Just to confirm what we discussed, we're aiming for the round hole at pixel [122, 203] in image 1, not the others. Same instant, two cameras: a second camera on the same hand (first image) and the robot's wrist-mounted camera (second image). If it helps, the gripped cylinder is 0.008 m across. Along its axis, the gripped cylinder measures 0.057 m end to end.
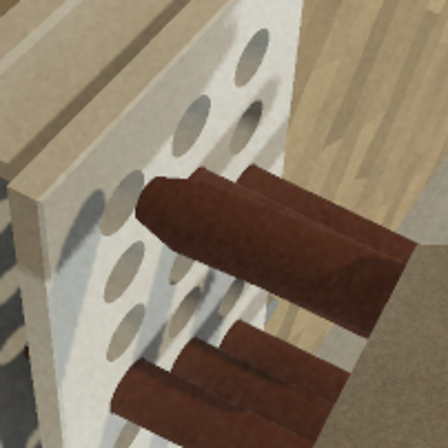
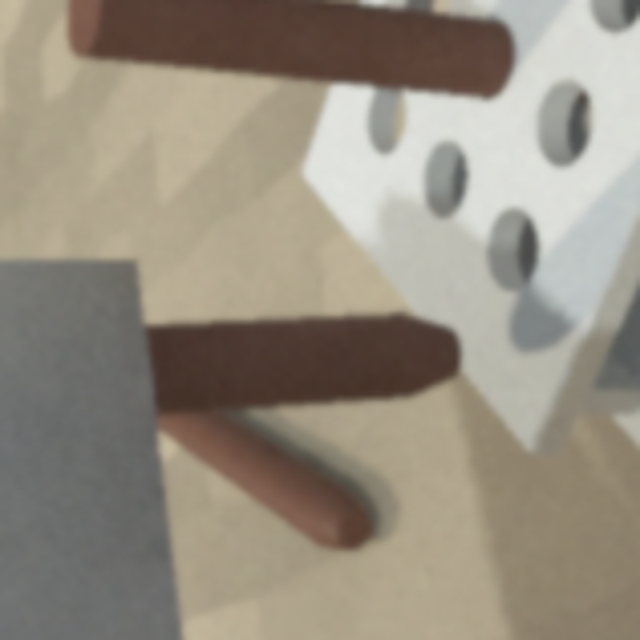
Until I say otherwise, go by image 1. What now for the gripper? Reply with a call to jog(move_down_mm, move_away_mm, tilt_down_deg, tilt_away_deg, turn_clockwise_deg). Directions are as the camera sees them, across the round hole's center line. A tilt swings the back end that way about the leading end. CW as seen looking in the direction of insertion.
jog(1.6, 10.1, 3, 4, 0)
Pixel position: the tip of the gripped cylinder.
[149, 198]
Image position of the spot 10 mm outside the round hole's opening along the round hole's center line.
[202, 241]
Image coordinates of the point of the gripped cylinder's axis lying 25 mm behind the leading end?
[367, 289]
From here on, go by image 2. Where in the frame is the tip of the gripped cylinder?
[448, 352]
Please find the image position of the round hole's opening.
[512, 249]
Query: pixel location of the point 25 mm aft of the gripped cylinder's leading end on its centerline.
[204, 367]
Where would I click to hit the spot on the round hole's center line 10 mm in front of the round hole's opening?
[425, 244]
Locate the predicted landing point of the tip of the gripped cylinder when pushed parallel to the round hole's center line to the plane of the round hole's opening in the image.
[499, 353]
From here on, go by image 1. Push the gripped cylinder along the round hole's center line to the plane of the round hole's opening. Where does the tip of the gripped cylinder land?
[98, 174]
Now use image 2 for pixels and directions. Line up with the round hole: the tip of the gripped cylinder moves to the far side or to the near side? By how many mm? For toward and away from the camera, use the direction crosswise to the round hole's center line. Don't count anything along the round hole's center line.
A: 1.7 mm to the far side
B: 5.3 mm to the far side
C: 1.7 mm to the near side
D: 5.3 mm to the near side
C
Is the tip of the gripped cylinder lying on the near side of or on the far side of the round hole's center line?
Far side
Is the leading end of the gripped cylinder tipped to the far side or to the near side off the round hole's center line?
Near side
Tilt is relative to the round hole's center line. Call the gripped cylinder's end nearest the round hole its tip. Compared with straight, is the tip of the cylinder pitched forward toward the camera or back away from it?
The tip is pitched forward toward the camera.
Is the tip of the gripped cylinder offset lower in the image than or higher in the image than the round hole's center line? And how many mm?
Lower, 10.0 mm
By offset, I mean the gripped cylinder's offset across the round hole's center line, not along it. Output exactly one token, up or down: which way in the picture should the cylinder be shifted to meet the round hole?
up
